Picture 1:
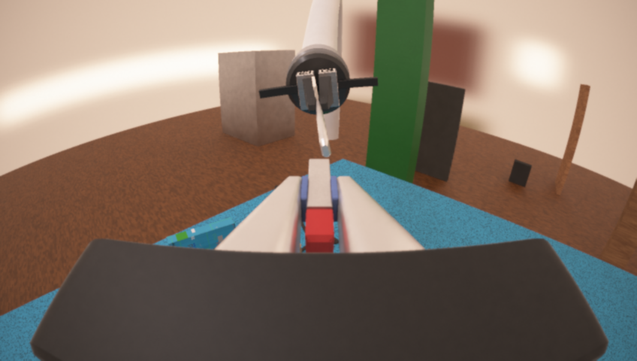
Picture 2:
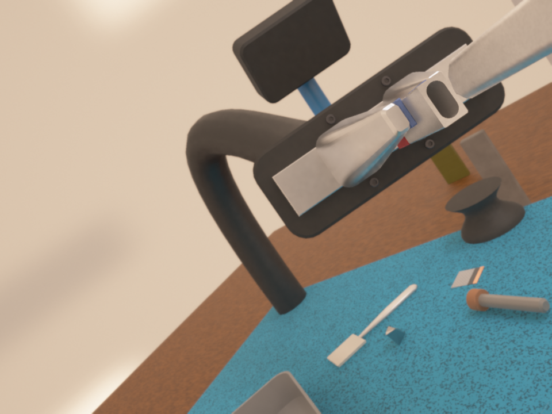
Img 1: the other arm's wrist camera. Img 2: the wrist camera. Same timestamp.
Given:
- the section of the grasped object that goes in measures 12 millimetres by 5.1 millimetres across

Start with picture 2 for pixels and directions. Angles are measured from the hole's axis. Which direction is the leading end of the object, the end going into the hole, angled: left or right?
left
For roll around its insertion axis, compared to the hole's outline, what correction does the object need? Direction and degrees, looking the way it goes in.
Counterclockwise 11°
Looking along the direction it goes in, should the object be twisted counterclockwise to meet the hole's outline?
Yes.
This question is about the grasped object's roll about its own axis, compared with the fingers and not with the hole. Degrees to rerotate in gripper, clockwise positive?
-5°
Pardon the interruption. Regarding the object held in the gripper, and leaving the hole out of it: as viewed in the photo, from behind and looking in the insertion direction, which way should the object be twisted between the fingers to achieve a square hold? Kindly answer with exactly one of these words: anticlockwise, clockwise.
anticlockwise
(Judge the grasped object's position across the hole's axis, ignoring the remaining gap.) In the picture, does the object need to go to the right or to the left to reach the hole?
It needs to go to the right.
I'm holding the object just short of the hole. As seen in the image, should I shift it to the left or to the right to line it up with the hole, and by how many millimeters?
To the right, 4 mm
